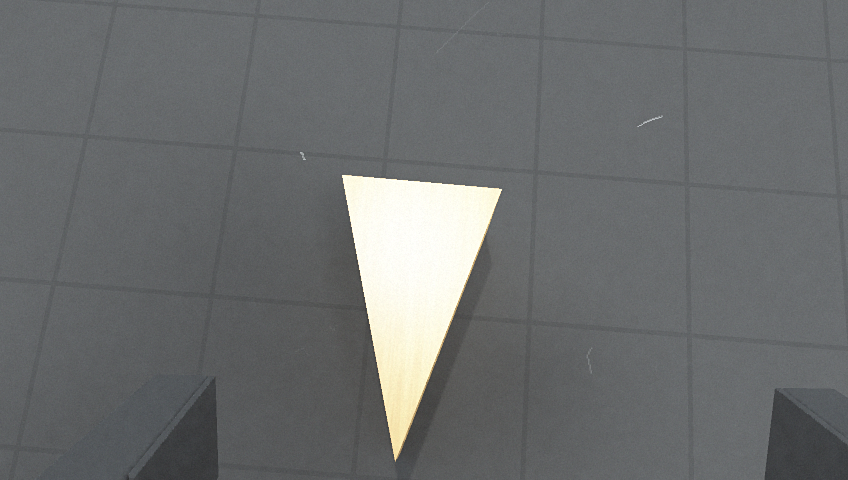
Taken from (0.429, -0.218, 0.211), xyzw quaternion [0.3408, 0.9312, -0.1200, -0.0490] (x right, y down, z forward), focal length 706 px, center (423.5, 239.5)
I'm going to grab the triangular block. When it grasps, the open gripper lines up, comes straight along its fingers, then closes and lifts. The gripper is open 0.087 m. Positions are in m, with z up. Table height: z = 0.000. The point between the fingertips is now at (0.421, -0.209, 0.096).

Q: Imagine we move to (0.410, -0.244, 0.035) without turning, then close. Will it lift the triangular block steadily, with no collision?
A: Yes

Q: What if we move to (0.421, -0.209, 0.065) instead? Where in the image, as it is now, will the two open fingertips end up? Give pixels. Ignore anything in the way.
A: (259, 426) and (694, 436)

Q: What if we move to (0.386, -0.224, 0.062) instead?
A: (352, 267) and (753, 276)
